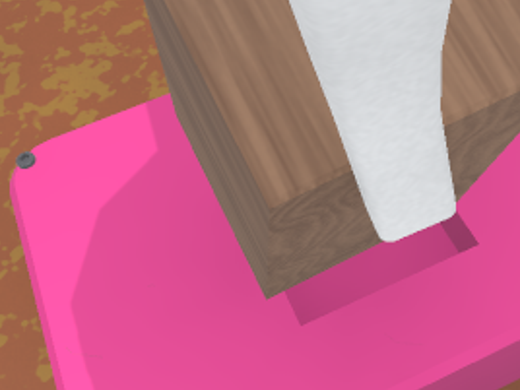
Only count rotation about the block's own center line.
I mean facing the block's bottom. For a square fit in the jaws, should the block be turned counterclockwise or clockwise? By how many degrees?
9° counterclockwise

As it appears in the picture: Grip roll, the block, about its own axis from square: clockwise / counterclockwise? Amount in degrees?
9° counterclockwise
